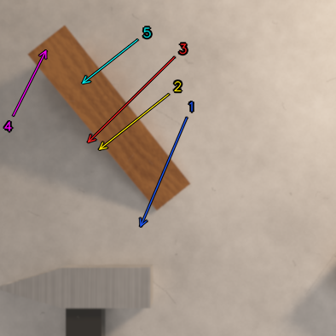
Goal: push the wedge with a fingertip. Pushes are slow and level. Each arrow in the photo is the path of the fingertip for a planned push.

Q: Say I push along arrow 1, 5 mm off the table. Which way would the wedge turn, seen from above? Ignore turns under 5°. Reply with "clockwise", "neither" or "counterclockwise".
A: clockwise
